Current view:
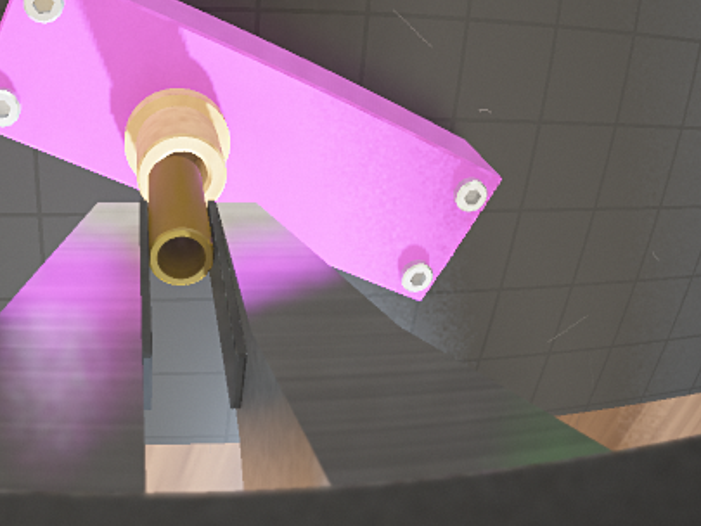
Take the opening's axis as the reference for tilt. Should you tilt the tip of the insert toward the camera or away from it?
toward
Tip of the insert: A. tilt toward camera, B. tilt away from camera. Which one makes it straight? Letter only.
A
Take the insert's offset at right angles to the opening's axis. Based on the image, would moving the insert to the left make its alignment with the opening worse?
Yes
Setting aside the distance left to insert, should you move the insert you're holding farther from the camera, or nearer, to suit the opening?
Farther
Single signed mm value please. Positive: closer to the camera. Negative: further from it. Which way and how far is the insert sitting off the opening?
5
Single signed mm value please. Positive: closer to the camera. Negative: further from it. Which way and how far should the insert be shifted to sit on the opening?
-5
